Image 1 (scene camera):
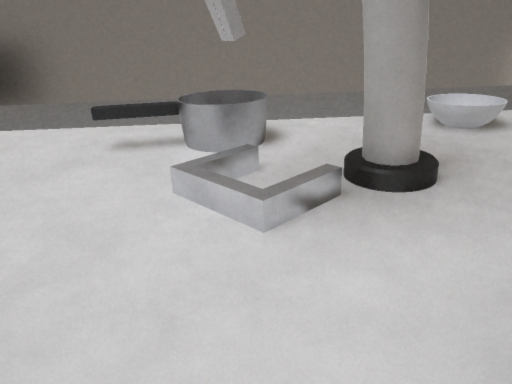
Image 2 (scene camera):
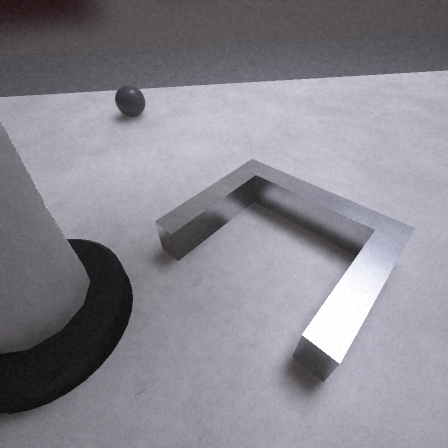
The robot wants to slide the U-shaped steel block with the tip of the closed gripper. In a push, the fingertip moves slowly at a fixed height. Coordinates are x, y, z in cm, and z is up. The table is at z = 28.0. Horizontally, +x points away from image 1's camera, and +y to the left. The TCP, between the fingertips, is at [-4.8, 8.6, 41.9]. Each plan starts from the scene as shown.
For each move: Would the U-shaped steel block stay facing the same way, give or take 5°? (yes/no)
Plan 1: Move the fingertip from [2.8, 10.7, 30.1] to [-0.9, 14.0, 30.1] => no
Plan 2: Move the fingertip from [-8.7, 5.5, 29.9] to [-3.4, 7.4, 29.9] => yes
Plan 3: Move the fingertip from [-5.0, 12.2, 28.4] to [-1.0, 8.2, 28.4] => no
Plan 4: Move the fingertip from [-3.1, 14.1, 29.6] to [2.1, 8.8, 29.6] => no
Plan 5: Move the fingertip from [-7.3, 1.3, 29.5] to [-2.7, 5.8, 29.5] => yes
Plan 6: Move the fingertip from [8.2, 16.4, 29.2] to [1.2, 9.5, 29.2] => yes
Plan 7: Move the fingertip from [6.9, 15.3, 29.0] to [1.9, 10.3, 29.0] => yes
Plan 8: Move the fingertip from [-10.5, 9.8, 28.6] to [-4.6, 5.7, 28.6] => no
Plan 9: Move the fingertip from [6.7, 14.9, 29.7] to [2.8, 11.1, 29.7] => yes
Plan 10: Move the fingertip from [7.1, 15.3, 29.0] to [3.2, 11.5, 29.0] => yes
